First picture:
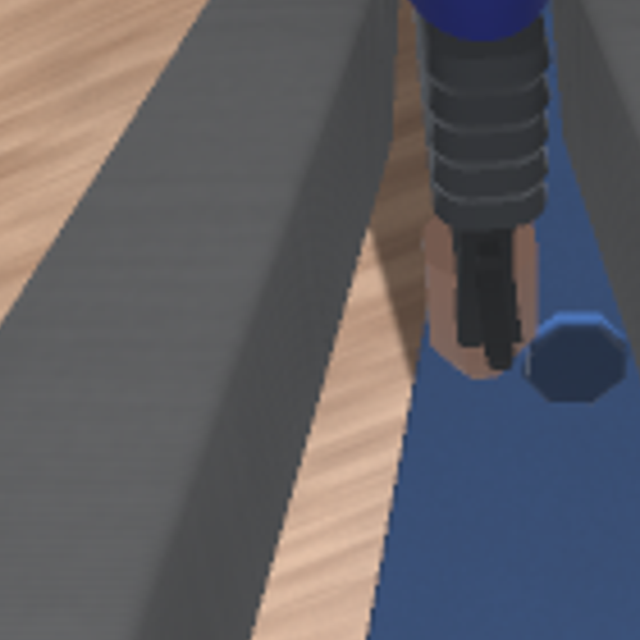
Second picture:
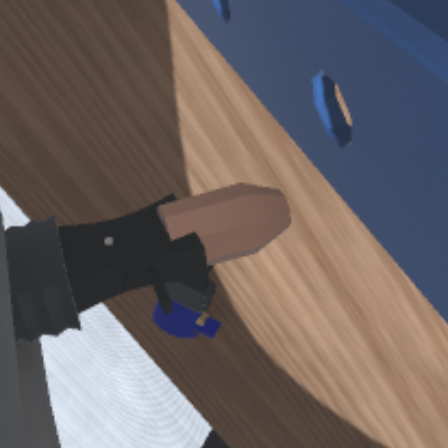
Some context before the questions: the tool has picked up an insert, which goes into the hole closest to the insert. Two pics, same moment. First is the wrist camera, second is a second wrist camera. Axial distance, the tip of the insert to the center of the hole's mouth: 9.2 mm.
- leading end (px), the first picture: [481, 355]
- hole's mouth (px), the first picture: [574, 356]
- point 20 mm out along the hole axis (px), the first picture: [548, 213]
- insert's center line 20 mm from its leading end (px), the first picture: [478, 190]
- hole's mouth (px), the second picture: [331, 109]
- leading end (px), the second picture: [283, 208]
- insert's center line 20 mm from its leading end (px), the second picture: [125, 251]
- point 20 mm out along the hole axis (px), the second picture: [172, 178]
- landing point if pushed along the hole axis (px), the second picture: [360, 177]
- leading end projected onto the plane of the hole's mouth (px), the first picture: [497, 416]
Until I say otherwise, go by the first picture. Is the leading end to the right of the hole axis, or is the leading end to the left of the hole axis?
left
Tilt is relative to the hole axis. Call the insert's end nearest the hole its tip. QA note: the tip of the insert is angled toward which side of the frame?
Left
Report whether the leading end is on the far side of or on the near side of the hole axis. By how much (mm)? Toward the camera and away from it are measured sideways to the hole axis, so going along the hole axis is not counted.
near side, 4.3 mm
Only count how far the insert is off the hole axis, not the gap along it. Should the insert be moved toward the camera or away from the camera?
away from the camera
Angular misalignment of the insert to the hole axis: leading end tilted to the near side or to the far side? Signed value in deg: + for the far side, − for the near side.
-1
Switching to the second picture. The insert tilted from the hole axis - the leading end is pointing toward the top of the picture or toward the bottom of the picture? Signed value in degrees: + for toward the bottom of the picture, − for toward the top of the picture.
8
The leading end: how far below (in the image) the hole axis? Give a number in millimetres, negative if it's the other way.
9.0
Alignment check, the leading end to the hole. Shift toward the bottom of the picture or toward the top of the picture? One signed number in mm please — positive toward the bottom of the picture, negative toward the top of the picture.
-9.0
